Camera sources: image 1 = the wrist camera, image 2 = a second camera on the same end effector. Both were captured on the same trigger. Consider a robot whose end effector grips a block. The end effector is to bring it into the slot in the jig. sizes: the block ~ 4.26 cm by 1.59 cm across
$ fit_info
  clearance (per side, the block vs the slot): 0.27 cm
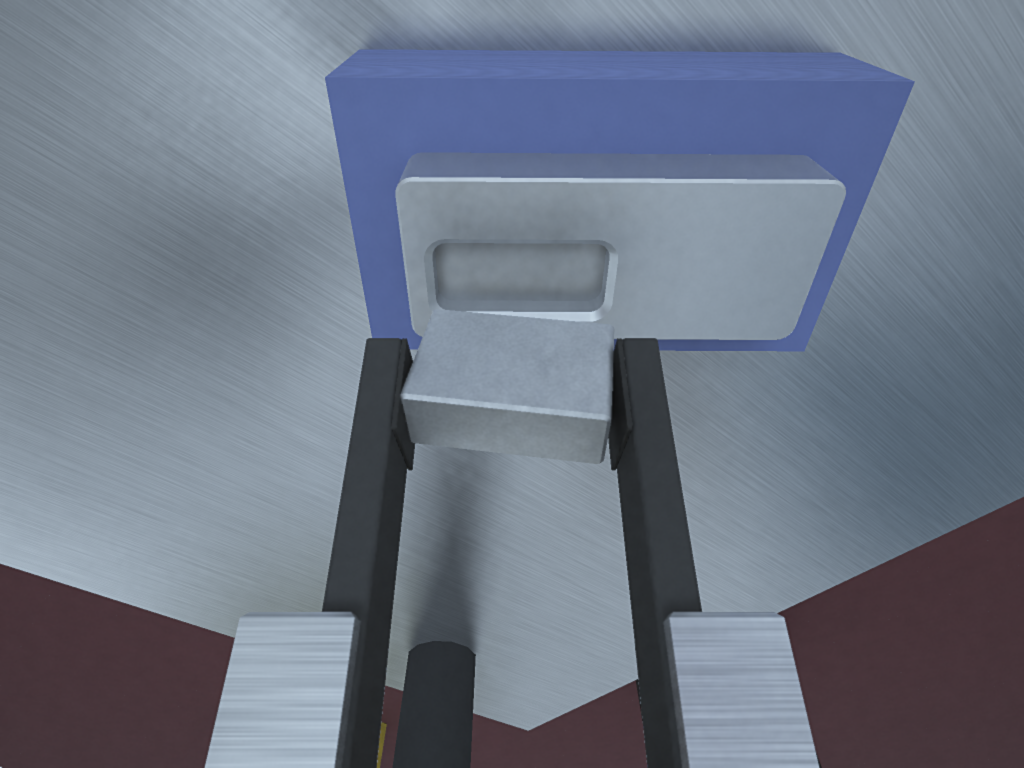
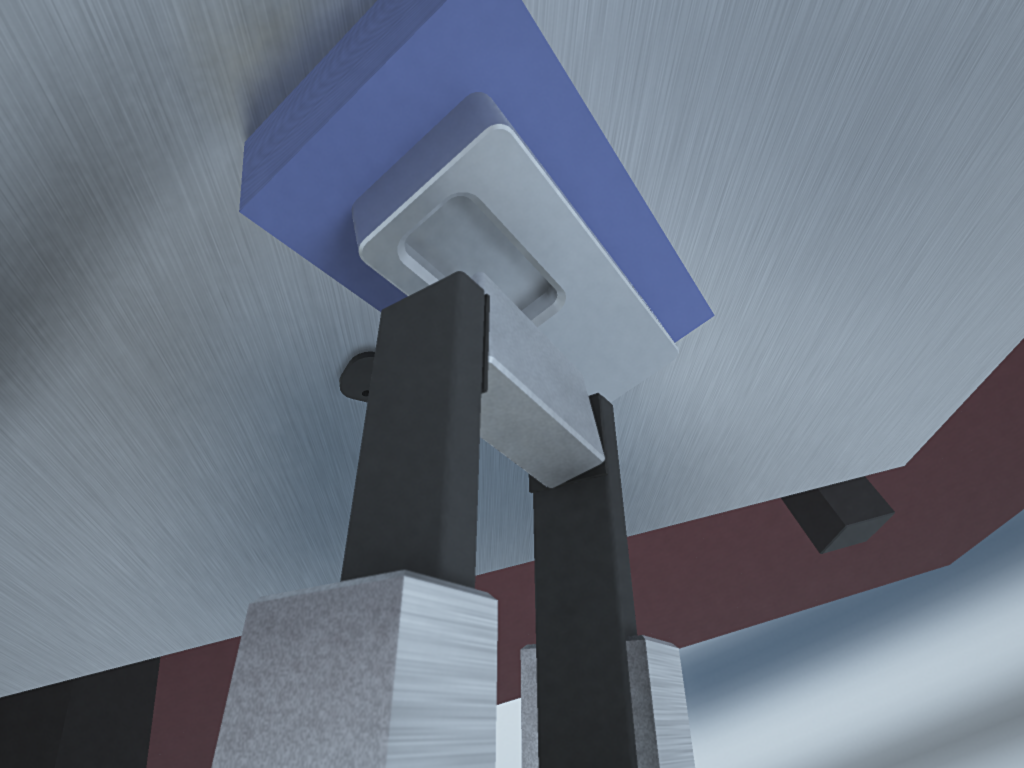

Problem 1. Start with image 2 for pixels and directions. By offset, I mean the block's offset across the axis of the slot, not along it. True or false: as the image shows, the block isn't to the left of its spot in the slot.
False
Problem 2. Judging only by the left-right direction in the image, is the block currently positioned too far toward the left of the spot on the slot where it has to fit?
Yes
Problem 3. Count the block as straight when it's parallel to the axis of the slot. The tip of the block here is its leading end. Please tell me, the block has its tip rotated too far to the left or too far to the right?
Too far to the right.
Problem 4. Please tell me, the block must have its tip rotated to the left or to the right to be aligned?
To the left.
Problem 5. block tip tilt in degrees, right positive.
9.4
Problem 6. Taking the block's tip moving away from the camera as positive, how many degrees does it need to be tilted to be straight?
-5.7°
